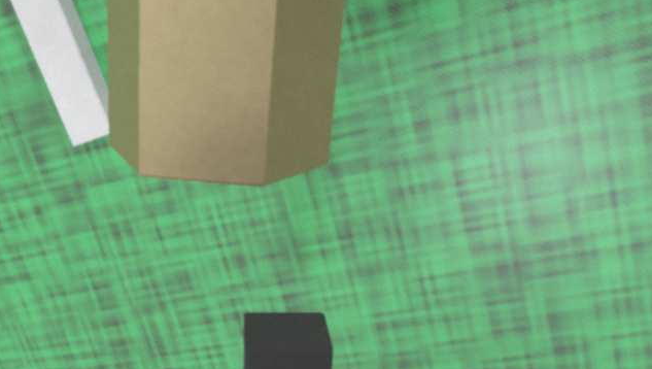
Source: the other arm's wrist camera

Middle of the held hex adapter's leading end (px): [216, 156]
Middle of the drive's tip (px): [286, 331]
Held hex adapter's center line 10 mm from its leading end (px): [221, 56]
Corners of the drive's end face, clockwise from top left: [243, 312], [324, 312], [334, 352], [244, 352]
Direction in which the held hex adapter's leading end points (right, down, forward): [-0.05, 0.93, 0.36]
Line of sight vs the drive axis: 62°
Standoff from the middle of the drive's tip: 1.99 cm
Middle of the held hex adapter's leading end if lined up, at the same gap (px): [291, 157]
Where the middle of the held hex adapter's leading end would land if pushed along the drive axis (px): [218, 329]

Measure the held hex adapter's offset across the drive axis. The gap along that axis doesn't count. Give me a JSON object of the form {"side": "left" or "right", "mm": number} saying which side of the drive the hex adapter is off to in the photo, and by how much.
{"side": "left", "mm": 7.6}

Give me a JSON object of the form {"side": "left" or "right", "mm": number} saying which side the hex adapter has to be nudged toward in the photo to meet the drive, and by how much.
{"side": "right", "mm": 7.6}

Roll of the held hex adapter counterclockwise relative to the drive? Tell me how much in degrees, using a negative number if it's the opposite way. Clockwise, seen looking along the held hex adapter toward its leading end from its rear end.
-7

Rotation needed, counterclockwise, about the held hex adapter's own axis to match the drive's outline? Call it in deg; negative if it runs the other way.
7
